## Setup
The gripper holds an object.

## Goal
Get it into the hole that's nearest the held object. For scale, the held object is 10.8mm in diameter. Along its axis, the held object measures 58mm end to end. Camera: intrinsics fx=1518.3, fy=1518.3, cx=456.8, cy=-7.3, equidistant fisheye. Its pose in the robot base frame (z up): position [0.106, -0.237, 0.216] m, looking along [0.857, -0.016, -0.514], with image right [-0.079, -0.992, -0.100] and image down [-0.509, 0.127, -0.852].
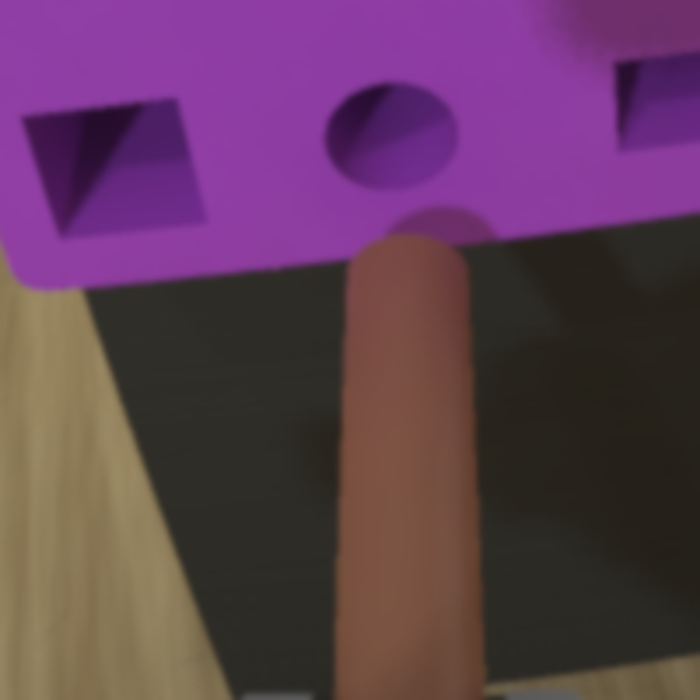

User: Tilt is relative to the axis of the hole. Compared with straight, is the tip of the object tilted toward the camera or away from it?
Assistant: The tip is tilted 6° toward the camera.
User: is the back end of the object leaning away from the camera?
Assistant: yes
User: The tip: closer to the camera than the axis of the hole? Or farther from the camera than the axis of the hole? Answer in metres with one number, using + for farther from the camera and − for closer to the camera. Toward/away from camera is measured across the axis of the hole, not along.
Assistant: 0.009
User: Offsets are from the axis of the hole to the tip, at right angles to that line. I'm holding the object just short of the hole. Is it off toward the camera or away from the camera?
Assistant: It's off away from the camera.
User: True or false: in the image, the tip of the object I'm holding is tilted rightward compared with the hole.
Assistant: True
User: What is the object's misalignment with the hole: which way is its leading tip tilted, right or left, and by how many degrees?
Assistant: Right, 3 degrees
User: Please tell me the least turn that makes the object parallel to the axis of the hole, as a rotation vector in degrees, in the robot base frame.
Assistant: [0, 6, 4]
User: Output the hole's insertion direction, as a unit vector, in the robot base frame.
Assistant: [1.00, 0.00, 0.00]
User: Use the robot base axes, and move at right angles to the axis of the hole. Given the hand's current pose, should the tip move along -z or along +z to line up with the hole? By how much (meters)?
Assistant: +z, 0.009 m
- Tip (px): (407, 275)
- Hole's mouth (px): (391, 138)
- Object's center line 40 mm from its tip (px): (409, 670)
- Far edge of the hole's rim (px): (395, 191)
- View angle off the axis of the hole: 36°
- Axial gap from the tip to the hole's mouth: 0.009 m
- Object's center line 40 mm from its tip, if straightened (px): (438, 640)
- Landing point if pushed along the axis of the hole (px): (402, 212)
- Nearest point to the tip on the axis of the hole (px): (396, 199)
